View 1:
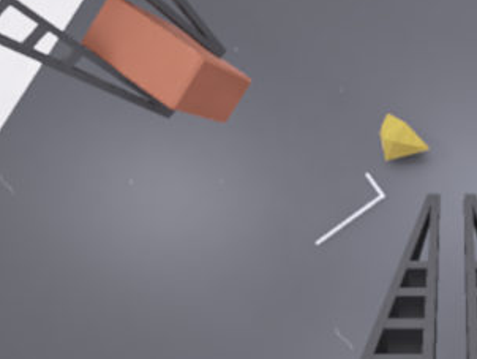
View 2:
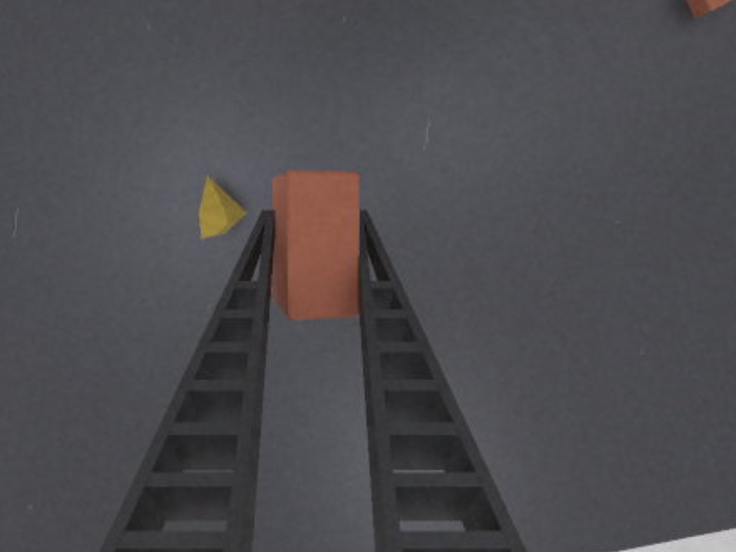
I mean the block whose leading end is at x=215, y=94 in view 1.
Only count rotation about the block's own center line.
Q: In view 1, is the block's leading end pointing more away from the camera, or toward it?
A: toward

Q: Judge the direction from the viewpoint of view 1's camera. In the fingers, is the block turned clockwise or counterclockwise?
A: counterclockwise

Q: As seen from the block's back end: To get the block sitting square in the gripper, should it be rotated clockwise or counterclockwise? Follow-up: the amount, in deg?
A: counterclockwise, 12.7°

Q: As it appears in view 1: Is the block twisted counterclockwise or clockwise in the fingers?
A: counterclockwise

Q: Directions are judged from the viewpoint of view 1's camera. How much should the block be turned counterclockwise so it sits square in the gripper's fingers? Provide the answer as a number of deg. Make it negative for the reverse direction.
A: -12.7
